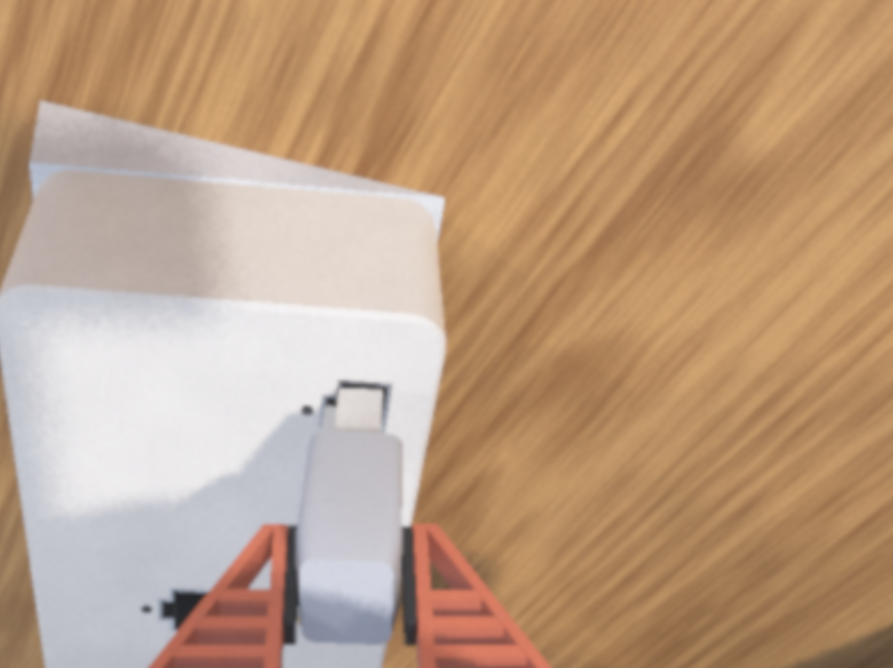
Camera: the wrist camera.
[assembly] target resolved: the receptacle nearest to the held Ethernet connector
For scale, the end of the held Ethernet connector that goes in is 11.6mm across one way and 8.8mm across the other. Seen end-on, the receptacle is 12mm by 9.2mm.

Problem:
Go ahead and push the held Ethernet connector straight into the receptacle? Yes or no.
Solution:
No. Tilt the held Ethernet connector's rear end 2 degrees right and 11 degrees to the far side, pivoting on its tip. Turn it 5 degrees clockwise, as seen from its rear end. Move the held Ethernet connector 1 mm to the far side. Then push it straight in.
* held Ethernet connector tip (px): [360, 420]
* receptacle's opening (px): [361, 413]
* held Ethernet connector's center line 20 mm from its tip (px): [354, 496]
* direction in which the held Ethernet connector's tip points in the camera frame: [0.05, -0.54, 0.84]
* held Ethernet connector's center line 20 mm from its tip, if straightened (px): [360, 516]
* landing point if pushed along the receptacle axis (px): [360, 410]
